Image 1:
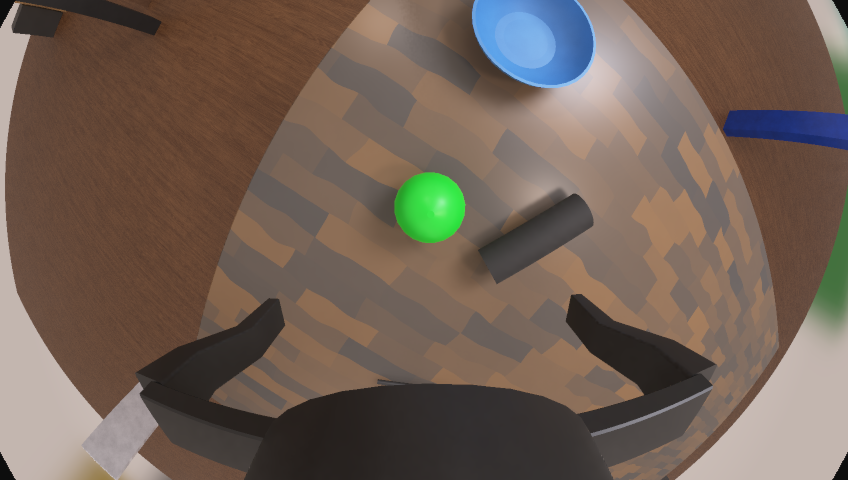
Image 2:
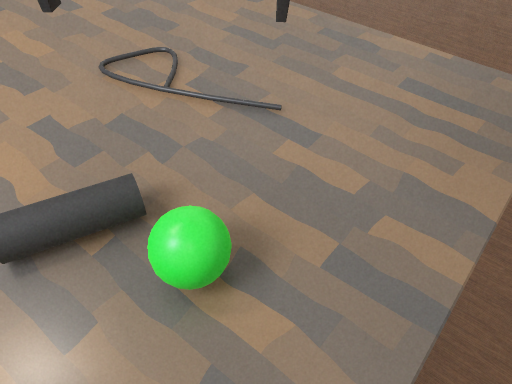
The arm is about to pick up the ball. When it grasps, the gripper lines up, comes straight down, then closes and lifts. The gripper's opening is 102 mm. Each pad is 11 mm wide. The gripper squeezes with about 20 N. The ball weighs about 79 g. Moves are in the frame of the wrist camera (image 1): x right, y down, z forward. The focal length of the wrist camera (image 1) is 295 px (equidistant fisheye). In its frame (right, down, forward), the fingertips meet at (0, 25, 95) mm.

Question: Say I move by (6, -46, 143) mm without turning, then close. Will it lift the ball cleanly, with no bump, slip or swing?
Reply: No.

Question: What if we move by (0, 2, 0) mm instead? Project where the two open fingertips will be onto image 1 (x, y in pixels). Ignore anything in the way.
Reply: (282, 317) and (567, 313)

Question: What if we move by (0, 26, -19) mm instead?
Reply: (266, 402) and (584, 397)

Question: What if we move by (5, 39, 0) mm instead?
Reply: (307, 408) and (568, 401)

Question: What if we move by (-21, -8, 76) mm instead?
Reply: (307, 268) and (476, 267)
